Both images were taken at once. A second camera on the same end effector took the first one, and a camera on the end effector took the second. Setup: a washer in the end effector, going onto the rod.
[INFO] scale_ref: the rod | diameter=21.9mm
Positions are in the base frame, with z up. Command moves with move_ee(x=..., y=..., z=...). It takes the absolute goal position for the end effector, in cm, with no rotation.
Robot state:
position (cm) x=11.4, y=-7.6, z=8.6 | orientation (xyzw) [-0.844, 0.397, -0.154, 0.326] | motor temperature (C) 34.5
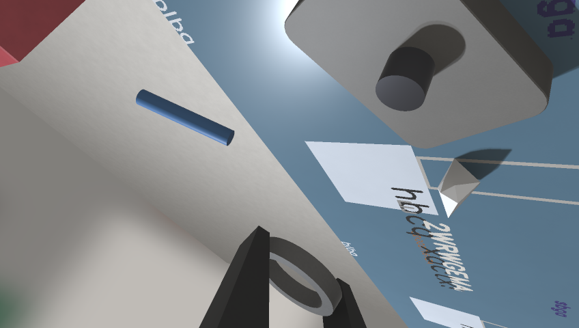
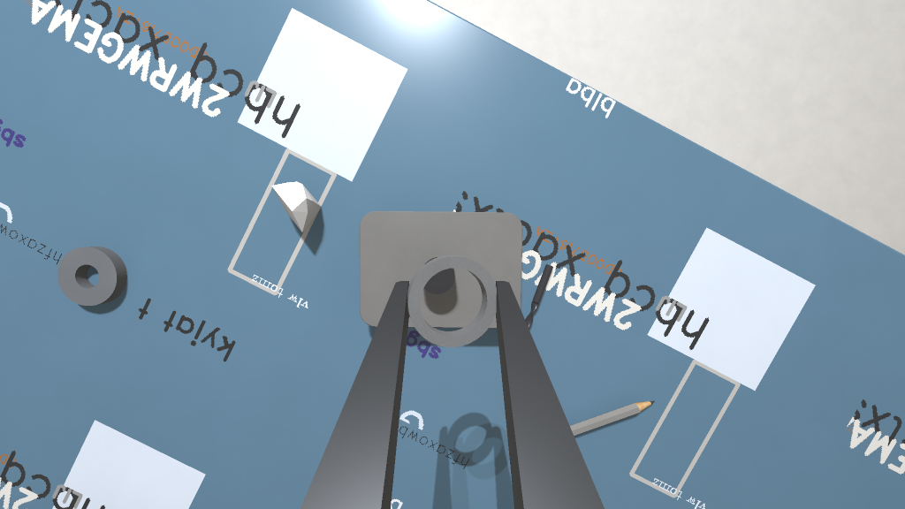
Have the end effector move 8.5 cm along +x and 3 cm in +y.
move_ee(x=19.9, y=-4.6, z=8.6)
